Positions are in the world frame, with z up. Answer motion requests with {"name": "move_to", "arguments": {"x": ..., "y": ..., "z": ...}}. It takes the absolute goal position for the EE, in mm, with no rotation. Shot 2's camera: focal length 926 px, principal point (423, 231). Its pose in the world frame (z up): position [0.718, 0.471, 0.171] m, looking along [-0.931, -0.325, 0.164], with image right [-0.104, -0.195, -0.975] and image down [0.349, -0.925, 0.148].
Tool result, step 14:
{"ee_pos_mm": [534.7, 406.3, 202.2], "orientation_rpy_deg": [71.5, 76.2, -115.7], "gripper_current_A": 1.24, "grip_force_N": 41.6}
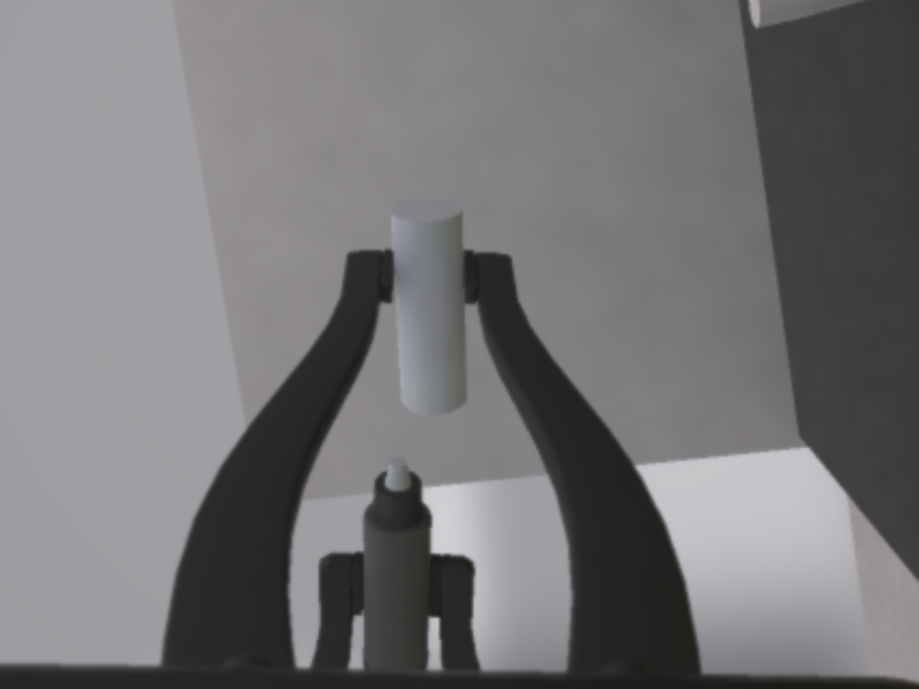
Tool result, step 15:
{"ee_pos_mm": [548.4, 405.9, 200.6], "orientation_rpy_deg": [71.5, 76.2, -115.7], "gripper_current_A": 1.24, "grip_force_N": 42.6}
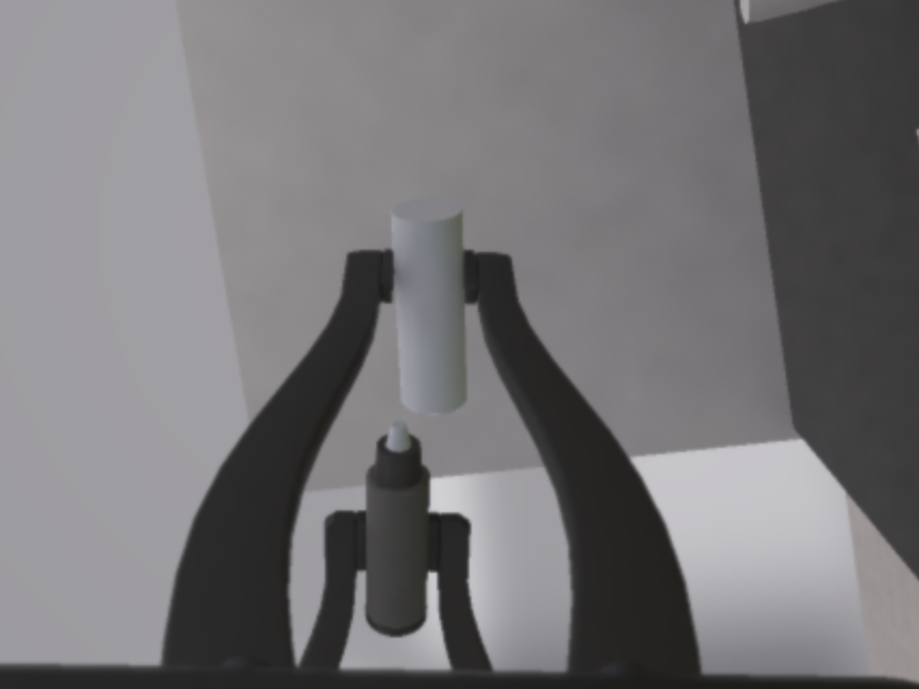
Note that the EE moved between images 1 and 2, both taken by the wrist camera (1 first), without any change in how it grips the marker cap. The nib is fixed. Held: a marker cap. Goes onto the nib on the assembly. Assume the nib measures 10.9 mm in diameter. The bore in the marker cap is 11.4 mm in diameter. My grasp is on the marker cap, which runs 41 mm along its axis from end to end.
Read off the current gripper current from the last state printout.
1.24 A
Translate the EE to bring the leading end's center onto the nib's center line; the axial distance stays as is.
{"name": "move_to", "arguments": {"x": 541.9, "y": 407.6, "z": 208.4}}
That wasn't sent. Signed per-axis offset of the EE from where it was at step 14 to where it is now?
[13.7, -0.4, -1.6]
